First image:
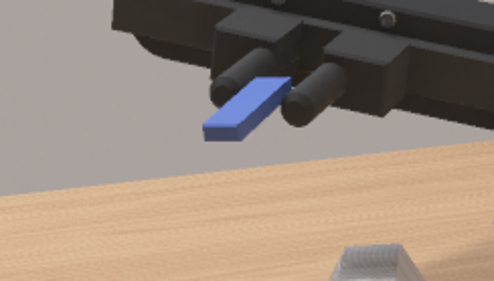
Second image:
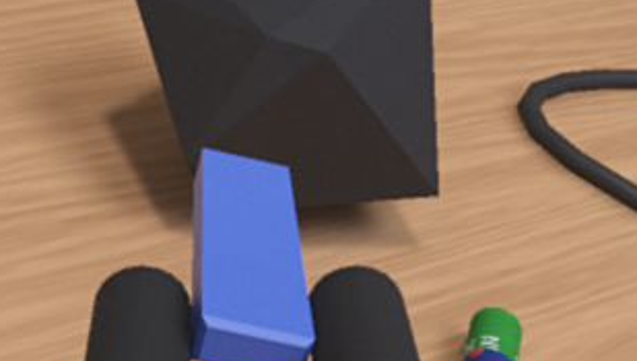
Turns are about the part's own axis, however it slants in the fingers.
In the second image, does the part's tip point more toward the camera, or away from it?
away
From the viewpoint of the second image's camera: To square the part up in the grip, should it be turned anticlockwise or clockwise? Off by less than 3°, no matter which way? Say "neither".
anticlockwise
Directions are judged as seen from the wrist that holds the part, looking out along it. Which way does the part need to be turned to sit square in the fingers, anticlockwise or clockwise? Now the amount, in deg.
13.7° anticlockwise
